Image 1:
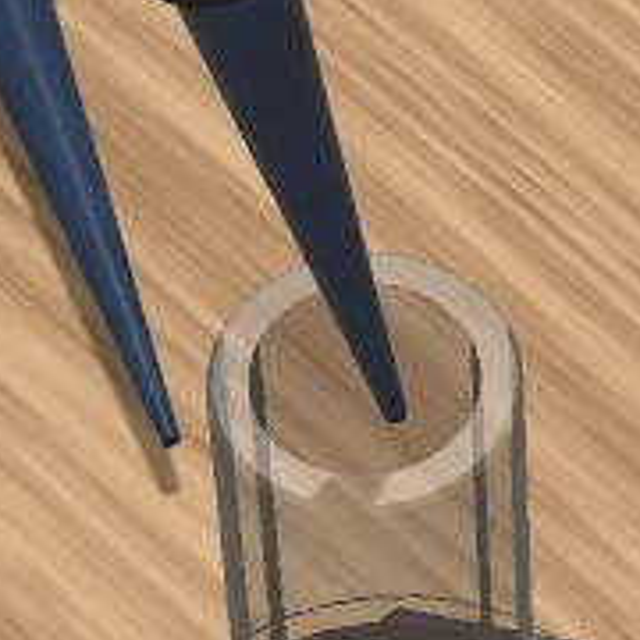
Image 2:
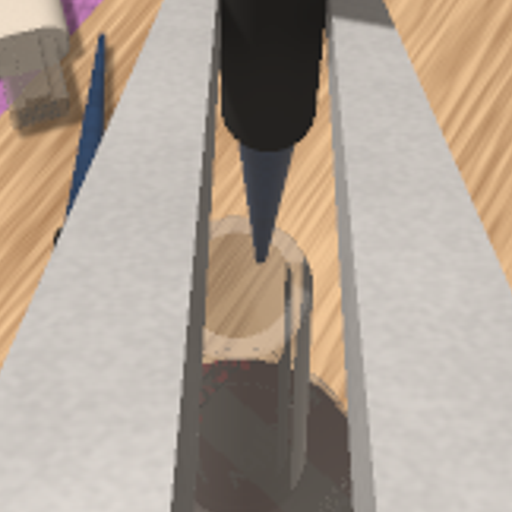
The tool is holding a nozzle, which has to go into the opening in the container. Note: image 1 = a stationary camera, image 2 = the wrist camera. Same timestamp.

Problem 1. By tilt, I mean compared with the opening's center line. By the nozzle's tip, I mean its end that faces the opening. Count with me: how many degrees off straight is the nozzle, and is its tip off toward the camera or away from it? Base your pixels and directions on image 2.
10.4 degrees, away from the camera.

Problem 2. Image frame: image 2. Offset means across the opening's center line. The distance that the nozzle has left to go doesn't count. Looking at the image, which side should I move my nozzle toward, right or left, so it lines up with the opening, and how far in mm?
Left, 2.9 mm

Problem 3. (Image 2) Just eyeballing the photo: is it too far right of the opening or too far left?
It's too far right.

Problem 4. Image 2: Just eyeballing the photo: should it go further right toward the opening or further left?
It should go further left.

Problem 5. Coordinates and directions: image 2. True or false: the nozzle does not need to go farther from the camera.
True

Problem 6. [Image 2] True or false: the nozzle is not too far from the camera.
False
